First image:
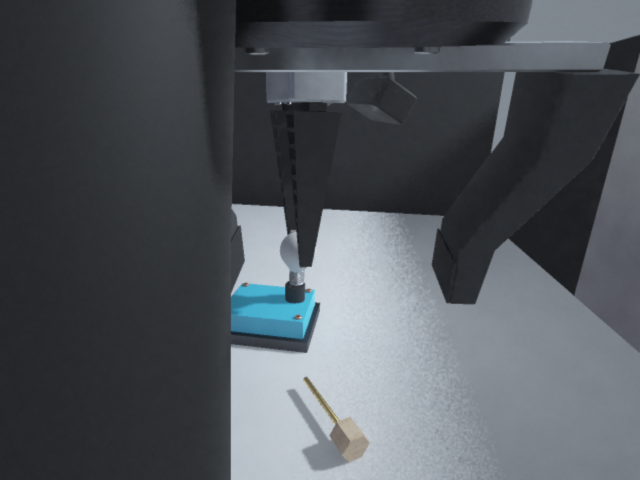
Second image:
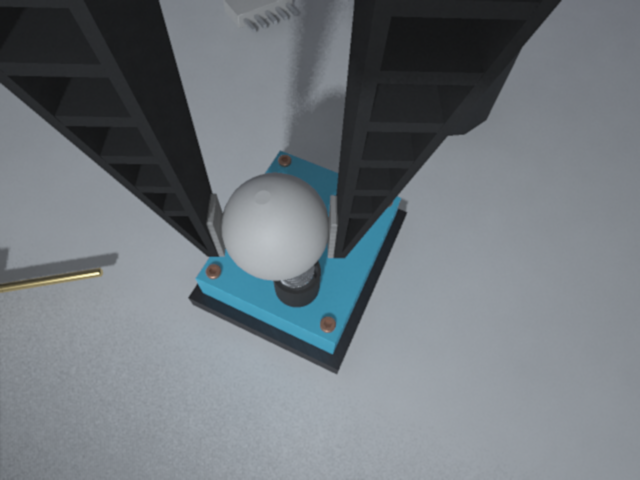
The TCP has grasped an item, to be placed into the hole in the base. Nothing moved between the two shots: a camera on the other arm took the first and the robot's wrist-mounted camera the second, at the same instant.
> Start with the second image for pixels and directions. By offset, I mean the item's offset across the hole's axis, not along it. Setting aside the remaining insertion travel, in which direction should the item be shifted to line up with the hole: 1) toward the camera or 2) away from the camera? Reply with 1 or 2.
2
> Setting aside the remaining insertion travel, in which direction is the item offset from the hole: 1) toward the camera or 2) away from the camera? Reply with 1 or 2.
1
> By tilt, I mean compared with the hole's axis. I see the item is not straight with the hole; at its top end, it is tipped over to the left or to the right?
It is tipped to the left.
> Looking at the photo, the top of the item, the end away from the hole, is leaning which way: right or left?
left
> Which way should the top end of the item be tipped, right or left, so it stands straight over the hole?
It should be tipped right.
